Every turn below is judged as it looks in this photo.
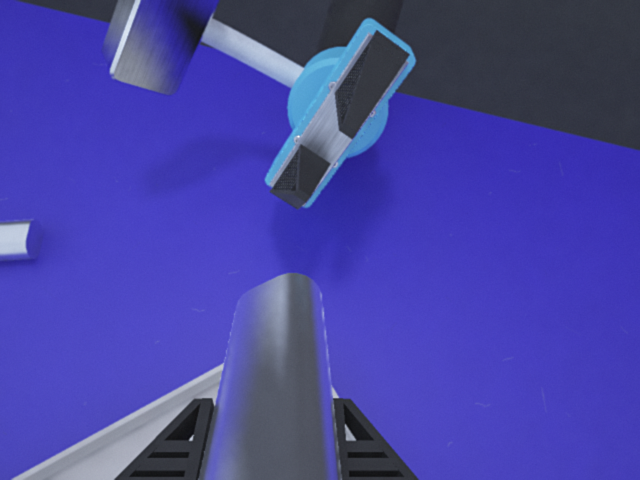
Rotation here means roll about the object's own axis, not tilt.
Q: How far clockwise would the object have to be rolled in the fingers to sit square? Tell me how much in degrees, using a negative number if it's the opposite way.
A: +27
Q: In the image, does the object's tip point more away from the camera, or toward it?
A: away
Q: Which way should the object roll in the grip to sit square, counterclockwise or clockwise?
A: clockwise
